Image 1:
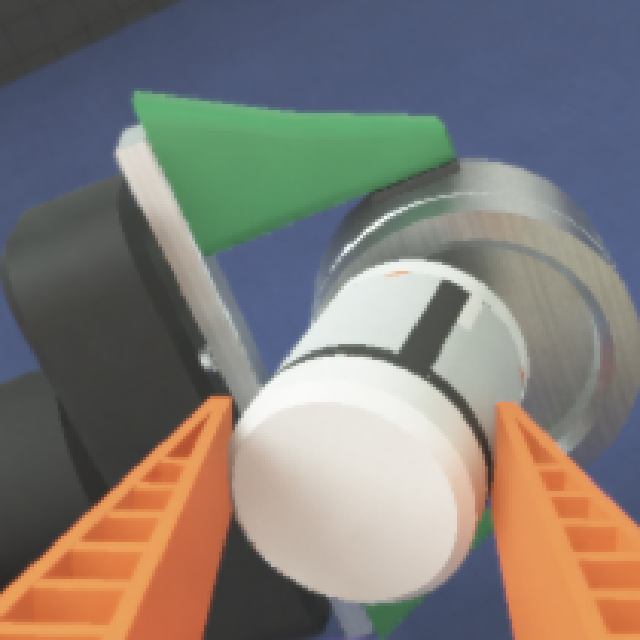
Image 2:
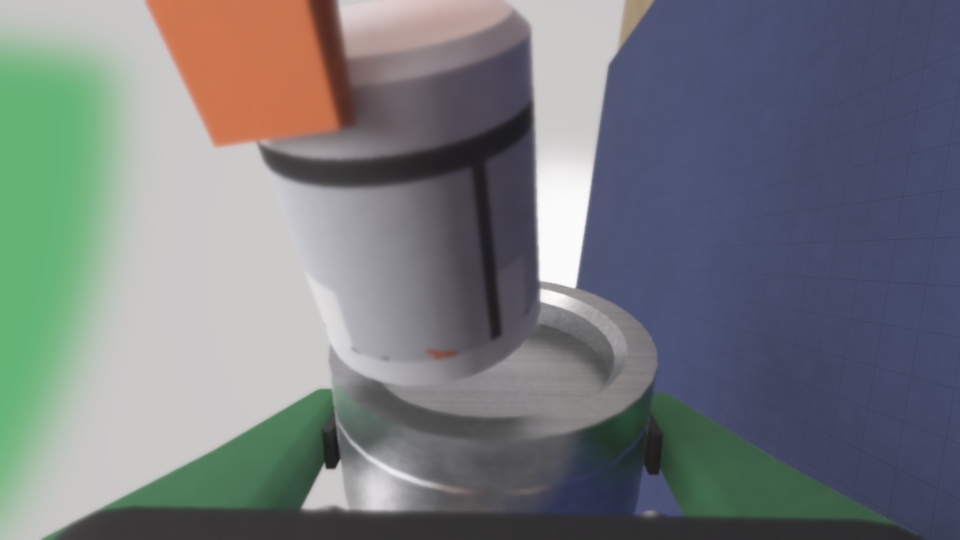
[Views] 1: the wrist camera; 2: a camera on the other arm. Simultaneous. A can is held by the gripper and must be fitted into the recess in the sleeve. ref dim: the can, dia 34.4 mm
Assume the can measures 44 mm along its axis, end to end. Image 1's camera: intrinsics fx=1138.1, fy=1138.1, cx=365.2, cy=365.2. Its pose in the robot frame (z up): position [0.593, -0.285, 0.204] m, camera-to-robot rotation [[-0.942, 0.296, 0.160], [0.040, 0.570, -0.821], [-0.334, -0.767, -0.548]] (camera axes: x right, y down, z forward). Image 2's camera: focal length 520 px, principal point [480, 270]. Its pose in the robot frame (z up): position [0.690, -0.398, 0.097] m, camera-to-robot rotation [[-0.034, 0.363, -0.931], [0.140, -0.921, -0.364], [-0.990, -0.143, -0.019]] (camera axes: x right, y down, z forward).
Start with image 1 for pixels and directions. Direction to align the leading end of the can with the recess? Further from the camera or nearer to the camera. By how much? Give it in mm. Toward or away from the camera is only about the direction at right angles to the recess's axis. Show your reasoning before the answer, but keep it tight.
Image 1: leading end at [424, 355], recess at [474, 370]
Image 2: leading end at [436, 313], recess at [491, 335]
Let g be the gap along the axis, d the offset away from image 1's camera, and s the offset to the right in image 1
s ≈ -7.8 mm
In image 1 it looks -3.7 mm out along the axis: 0.47 g + 0.88 d + 0.04 s = -3.7
In image 2 it looks 3.5 mm out along the axis: 0.88 g - 0.1 d + 0.47 s = 3.5
Solving: g = 7.3 mm, d = -7.7 mm
Final answer: Further, 7.7 mm
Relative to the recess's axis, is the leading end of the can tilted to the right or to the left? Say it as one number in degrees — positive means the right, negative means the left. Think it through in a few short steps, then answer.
Leading end at [424, 355]
30 mm back along its center line: [373, 449]
If it were straight, that would be at [433, 452]
The difference has a component of 59.4 px to the left
At about 7.2 px/mm, that's 59.4 / 7.2 = 8.2 mm
Its back end leans asin(8.2 / 30) = 16° that way, so its leading end points to the right
Final answer: 16
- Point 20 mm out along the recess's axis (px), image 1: [484, 429]
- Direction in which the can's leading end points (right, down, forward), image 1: [0.28, -0.44, 0.85]
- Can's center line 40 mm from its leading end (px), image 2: [387, 61]
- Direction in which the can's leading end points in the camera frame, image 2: [0.10, 0.80, 0.59]
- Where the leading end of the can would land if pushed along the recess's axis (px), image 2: [437, 351]
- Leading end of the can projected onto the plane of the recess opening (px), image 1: [423, 335]
